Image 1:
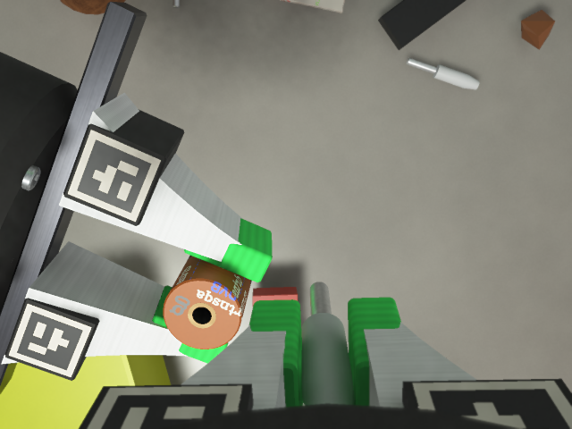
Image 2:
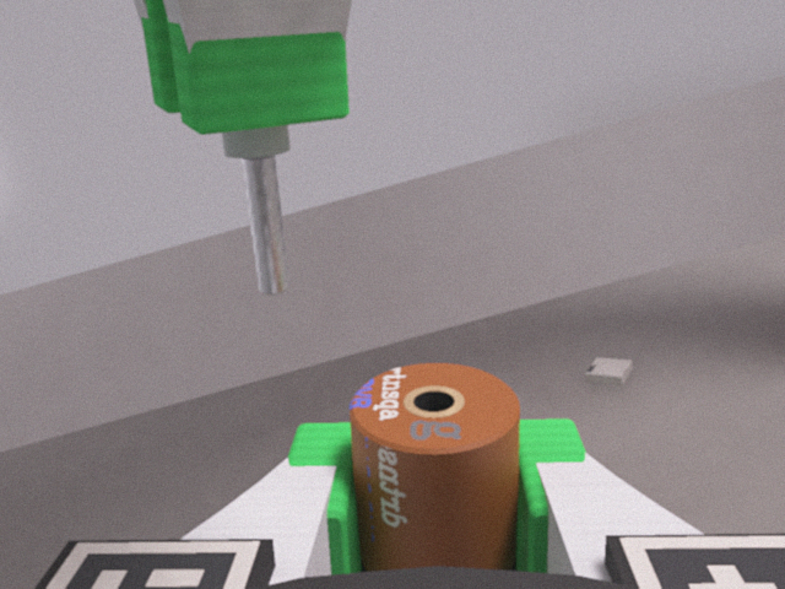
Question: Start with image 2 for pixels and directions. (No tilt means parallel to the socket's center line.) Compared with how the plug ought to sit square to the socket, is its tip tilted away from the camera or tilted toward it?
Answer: Toward it

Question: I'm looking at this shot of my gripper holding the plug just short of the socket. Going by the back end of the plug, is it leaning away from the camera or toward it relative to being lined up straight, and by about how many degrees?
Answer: Away from the camera, 2°

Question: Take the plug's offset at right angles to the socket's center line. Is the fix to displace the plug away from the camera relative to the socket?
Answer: No

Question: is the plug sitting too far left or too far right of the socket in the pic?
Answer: too far left

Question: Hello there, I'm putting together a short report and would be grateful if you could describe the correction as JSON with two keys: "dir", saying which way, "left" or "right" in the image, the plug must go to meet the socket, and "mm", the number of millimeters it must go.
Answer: {"dir": "right", "mm": 17}

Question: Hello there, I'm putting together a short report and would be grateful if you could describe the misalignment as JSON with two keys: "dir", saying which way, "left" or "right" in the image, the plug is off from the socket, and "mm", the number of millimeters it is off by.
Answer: {"dir": "left", "mm": 17}
